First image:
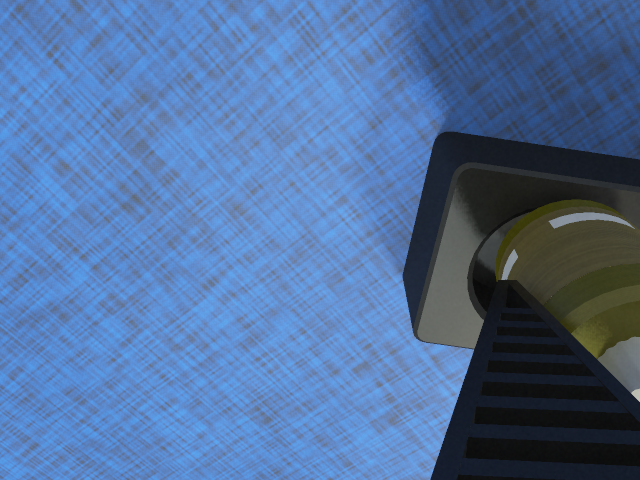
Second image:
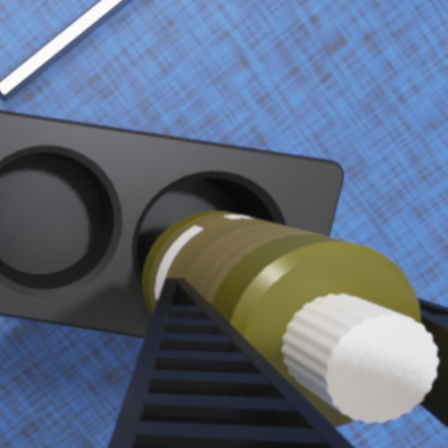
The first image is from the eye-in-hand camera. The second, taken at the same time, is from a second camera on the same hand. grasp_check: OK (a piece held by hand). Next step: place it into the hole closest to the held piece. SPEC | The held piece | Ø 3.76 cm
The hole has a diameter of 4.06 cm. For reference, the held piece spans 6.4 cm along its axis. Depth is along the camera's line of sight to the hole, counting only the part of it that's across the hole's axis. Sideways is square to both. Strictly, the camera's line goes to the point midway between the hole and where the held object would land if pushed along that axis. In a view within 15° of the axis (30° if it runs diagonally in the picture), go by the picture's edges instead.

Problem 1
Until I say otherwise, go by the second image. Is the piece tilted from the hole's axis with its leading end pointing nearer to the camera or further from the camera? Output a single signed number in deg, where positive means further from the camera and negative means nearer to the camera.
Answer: -5.5
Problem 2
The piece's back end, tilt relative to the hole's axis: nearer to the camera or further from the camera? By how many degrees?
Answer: further, 5.5 degrees
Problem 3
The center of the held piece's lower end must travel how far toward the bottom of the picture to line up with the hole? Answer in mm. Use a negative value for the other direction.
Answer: -7.6
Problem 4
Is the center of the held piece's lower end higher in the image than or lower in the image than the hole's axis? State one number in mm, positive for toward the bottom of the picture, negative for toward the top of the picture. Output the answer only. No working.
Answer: 7.6
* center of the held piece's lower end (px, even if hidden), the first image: (564, 261)
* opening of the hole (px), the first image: (544, 275)
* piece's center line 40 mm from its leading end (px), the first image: (619, 342)
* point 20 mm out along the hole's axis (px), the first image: (570, 313)
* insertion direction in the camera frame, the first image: [0.04, -0.43, 0.90]
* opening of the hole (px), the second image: (209, 248)
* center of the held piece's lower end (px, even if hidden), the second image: (205, 276)
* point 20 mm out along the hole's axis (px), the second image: (239, 260)
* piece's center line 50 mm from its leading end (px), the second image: (325, 339)
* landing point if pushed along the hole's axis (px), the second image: (199, 272)
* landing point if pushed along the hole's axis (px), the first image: (557, 253)
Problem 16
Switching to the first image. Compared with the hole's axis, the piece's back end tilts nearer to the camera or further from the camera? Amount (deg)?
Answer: nearer, 5.0 degrees
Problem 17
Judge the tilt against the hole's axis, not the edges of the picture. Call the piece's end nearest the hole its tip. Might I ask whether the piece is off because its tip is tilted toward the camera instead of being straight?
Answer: No
